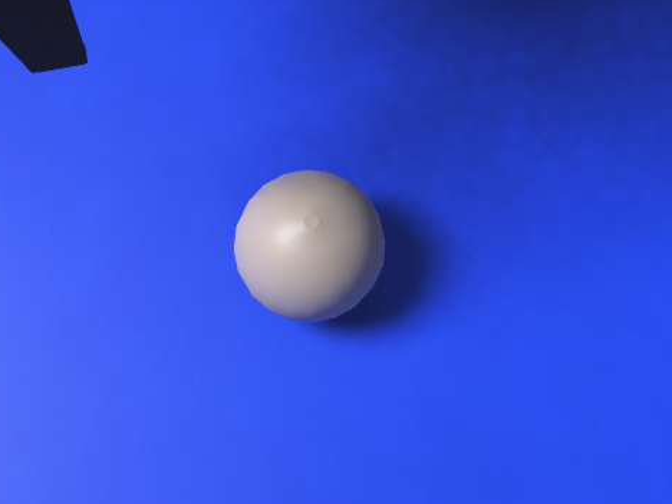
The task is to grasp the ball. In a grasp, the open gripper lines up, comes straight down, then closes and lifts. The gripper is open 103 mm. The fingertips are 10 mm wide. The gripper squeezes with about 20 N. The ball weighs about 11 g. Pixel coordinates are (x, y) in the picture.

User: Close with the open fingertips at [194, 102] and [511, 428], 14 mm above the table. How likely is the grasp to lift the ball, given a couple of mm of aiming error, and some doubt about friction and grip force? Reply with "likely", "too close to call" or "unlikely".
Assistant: likely
